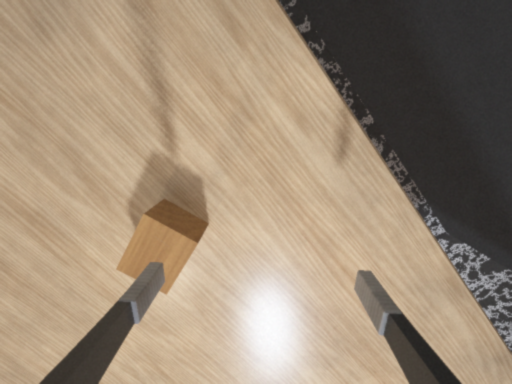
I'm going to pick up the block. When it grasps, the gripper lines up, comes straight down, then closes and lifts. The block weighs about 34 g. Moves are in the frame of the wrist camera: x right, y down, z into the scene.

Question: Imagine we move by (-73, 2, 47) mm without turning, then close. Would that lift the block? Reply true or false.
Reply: true

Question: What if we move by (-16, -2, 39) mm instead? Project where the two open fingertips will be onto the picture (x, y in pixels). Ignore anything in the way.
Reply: (165, 250) and (309, 255)

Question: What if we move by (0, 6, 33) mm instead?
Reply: (184, 263) and (333, 269)

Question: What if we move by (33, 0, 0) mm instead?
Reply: (222, 272) and (414, 279)
